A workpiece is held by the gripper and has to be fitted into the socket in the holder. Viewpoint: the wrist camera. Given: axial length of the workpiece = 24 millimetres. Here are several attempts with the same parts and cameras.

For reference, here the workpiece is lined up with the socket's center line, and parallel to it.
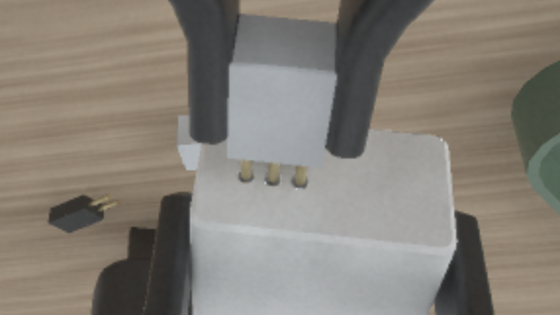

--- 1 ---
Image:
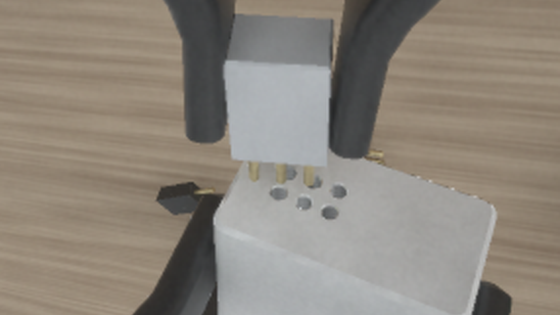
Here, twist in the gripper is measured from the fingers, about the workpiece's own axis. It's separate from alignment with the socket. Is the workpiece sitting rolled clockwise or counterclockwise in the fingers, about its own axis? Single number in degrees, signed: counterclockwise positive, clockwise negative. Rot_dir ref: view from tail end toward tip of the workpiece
-1.4
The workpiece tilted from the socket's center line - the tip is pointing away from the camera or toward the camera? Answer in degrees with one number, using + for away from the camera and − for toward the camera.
-0.6
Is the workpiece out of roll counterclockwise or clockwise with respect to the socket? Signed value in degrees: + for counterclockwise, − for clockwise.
16.6
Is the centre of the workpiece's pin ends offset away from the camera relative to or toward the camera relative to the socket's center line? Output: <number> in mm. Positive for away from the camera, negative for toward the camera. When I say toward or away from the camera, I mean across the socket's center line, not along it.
1.4
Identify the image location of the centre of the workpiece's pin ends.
(282, 168)
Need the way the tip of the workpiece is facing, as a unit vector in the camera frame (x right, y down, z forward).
[0.05, 0.72, 0.69]

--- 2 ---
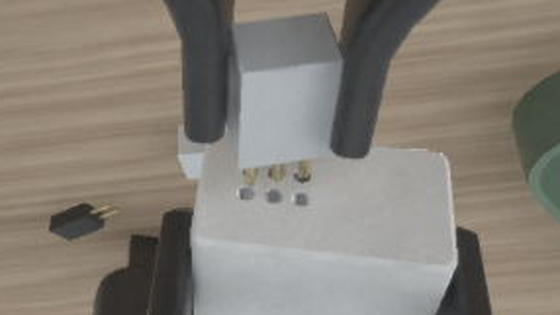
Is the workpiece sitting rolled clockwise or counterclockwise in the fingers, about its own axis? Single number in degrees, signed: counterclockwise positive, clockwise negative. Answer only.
17.7
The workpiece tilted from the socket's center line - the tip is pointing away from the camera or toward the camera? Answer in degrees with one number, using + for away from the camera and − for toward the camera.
0.0
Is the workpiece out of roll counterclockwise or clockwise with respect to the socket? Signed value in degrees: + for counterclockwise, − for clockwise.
17.7
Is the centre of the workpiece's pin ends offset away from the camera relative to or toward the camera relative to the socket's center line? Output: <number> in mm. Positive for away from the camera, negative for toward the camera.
1.4
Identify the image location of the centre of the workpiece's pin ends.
(273, 166)
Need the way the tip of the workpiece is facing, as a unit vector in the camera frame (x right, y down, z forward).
[-0.02, 0.71, 0.71]

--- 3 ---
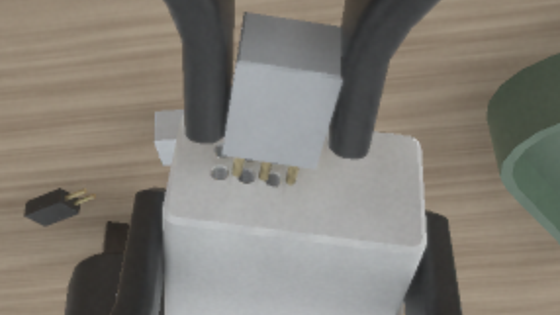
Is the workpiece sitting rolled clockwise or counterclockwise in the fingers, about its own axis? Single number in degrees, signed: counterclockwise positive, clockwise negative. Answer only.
0.0
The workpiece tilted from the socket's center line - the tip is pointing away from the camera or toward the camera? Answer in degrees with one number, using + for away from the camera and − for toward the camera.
0.1
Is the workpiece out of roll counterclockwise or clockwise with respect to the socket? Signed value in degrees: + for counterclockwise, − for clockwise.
0.0
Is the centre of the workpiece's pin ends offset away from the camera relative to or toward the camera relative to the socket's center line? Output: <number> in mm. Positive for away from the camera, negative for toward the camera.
-0.2
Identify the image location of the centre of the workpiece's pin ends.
(264, 165)
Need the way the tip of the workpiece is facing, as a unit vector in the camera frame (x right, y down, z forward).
[-0.10, 0.69, 0.71]

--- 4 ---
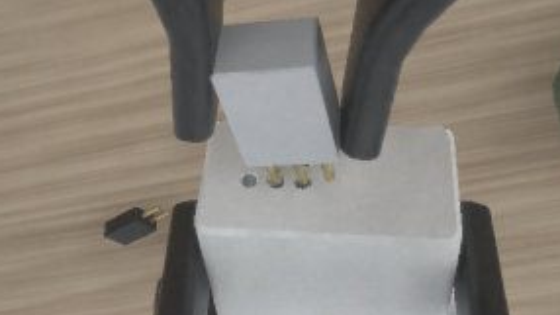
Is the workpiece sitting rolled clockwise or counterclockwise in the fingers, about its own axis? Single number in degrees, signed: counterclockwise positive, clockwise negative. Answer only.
0.1
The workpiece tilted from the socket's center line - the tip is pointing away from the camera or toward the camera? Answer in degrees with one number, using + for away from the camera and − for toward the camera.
-0.6
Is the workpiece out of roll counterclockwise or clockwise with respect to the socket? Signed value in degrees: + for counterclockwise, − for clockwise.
0.3
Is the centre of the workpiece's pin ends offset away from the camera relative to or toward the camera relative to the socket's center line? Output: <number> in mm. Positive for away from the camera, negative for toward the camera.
-0.8
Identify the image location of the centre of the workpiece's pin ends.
(303, 167)
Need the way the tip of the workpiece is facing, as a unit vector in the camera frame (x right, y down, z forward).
[0.24, 0.69, 0.68]

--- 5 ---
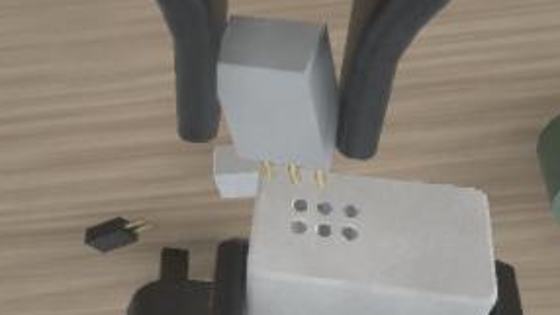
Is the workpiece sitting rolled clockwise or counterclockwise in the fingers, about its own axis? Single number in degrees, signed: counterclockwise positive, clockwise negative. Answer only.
-12.8
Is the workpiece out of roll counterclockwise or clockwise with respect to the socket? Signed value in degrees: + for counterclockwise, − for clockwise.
-11.9
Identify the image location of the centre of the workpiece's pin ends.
(299, 168)
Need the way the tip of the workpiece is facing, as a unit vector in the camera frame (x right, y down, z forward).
[0.21, 0.71, 0.68]

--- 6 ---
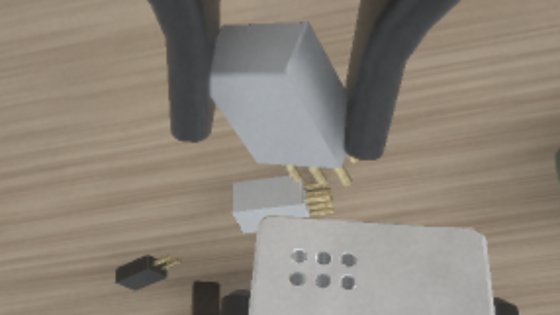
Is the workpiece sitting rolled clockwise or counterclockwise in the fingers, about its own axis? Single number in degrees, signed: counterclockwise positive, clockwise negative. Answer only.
-15.1
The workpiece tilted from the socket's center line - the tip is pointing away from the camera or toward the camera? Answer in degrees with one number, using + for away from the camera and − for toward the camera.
-0.3
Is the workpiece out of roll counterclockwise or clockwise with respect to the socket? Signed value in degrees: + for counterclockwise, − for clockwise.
-15.1
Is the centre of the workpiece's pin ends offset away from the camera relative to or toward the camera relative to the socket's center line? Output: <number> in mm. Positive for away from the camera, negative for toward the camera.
3.9
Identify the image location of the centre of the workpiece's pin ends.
(325, 168)
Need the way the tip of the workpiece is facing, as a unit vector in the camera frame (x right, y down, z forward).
[0.42, 0.68, 0.61]

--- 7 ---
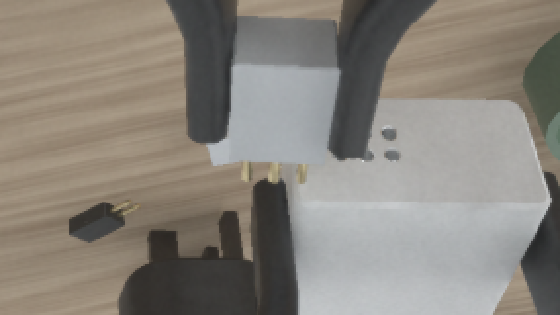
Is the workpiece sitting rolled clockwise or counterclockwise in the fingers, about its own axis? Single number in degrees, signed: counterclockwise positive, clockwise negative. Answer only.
4.3
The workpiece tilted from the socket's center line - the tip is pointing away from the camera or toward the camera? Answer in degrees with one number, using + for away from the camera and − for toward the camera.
-0.2
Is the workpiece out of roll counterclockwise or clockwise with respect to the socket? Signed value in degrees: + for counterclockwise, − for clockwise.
-2.2
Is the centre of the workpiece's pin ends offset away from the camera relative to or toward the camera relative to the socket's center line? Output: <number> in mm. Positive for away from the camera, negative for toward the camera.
-6.5
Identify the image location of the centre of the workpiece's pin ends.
(274, 167)
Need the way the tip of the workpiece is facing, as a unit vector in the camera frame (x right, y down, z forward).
[-0.02, 0.71, 0.70]
